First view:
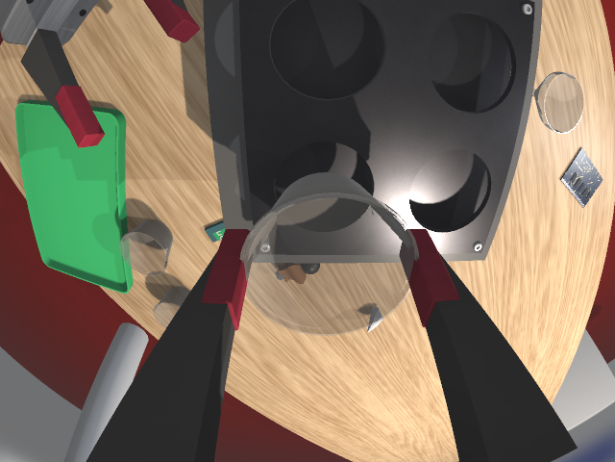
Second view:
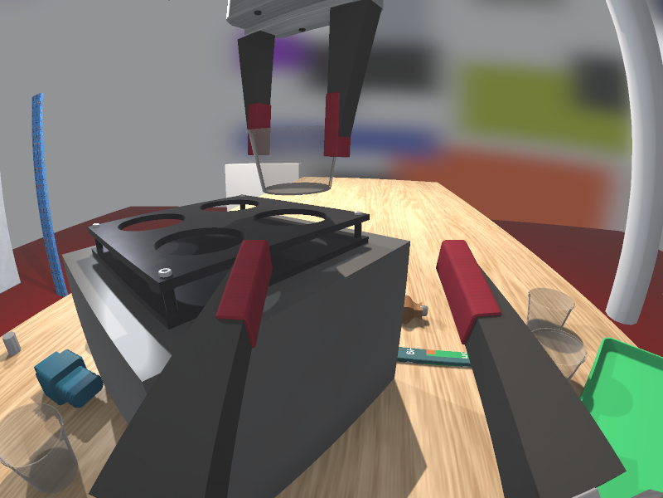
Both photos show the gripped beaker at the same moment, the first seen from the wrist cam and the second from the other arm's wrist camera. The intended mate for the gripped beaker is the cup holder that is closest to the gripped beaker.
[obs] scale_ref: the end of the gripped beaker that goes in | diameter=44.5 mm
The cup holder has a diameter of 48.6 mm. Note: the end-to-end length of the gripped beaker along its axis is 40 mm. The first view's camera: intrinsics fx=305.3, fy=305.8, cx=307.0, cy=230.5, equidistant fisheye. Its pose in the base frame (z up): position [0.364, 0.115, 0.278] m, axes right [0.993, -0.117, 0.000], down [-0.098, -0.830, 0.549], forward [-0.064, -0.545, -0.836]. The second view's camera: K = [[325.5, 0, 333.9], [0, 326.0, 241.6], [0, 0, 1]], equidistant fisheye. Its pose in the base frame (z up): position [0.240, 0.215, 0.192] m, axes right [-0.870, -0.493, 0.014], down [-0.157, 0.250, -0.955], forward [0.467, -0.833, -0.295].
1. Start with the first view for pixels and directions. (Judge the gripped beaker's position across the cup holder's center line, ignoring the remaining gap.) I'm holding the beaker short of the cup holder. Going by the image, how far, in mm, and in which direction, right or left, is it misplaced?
1 mm, left
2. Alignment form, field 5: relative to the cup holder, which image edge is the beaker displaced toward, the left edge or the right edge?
Left edge
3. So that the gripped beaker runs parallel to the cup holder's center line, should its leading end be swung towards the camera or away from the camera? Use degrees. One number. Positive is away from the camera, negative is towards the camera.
-2.4
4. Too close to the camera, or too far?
Too far.
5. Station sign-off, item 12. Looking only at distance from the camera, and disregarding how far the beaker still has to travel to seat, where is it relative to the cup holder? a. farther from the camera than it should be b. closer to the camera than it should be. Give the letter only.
a
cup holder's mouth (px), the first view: (324, 190)
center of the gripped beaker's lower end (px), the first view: (324, 219)
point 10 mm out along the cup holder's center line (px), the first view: (325, 199)
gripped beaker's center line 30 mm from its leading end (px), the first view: (328, 260)
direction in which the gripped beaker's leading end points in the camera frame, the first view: [0.00, -0.51, 0.86]
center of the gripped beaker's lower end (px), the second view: (296, 188)
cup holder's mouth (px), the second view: (289, 216)
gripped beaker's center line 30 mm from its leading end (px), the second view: (295, 142)
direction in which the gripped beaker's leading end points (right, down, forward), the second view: [0.01, 0.94, 0.33]
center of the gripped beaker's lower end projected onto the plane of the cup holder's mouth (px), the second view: (297, 214)
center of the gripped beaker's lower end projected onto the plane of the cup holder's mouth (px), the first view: (322, 201)
